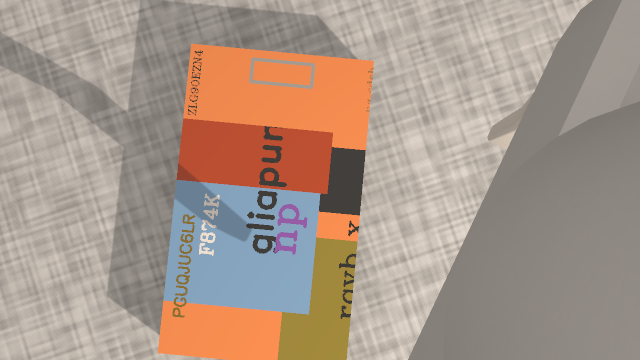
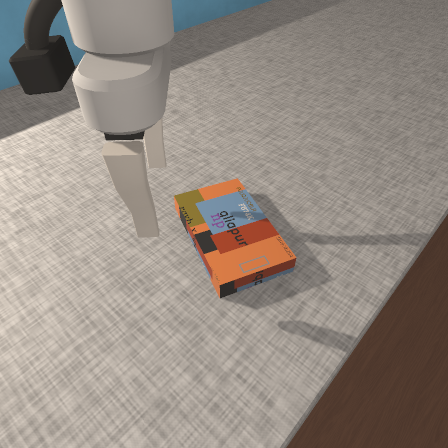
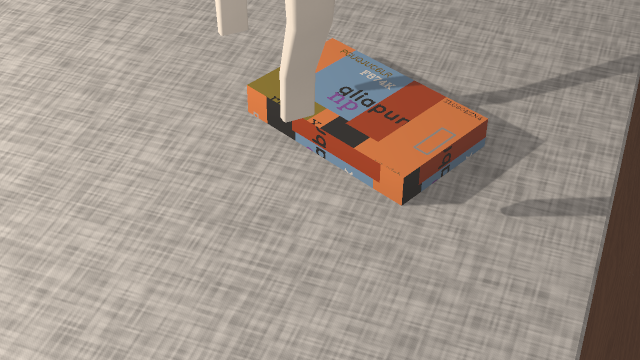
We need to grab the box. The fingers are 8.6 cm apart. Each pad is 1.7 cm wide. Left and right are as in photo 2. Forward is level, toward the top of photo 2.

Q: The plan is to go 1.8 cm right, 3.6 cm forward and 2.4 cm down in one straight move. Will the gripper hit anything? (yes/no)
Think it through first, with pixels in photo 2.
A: Path of the gripper's tip: (153, 196) to (179, 191)
Height above the table: 7.0 cm to 4.5 cm
Nothing is in the way.
Answer: no
